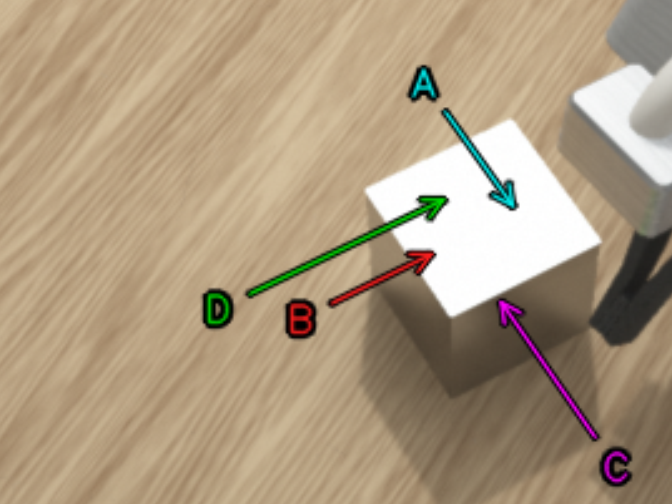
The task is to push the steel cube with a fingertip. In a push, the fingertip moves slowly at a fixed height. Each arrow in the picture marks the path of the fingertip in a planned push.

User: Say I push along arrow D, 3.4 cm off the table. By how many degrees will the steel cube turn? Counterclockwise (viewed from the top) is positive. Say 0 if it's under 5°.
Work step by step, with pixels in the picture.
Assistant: The push goes from (249, 293) to (443, 200).
In the picture, it goes mostly right.
The center of mass is at (481, 261). Projected to the push's height, it's at (481, 255).
The push's line passes above the center of mass.
Pushing right, above the center of mass, turns it clockwise.
Answer: -58
